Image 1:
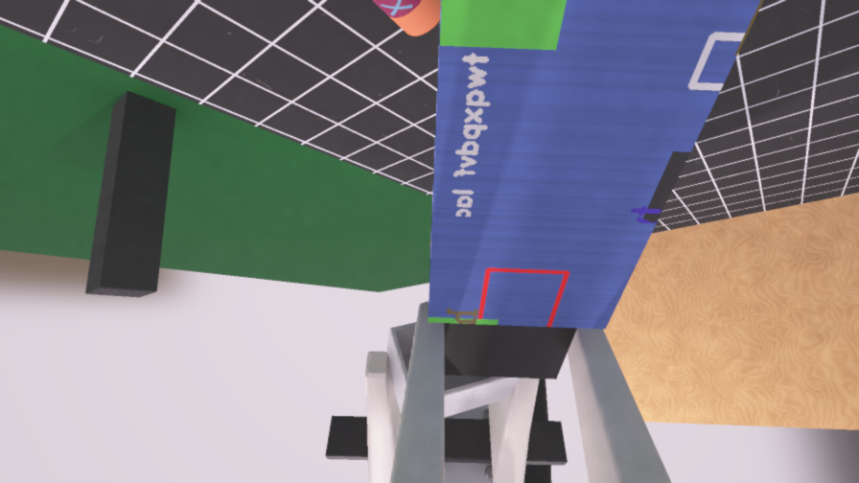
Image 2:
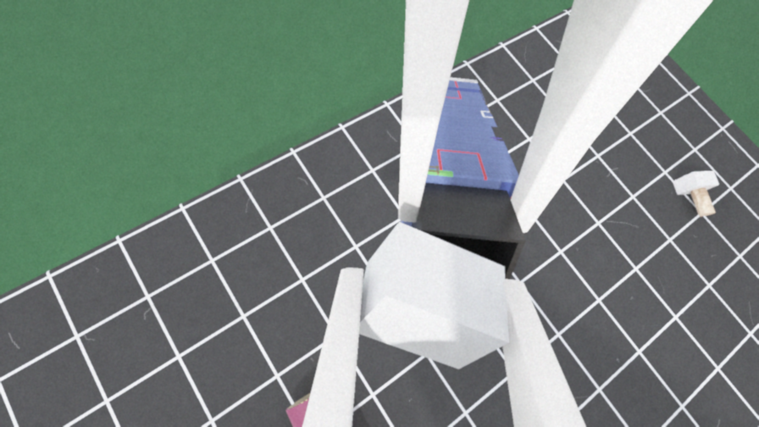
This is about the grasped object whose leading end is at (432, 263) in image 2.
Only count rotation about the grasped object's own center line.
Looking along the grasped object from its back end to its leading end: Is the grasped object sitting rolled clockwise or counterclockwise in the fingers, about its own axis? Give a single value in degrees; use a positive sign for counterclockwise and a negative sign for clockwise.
-19

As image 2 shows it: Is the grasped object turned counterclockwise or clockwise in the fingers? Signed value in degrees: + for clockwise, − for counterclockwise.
+19

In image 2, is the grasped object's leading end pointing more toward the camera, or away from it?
away

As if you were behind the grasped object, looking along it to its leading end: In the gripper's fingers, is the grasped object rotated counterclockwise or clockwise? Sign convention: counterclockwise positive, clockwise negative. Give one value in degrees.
-19

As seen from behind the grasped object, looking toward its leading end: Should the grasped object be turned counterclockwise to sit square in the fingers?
yes
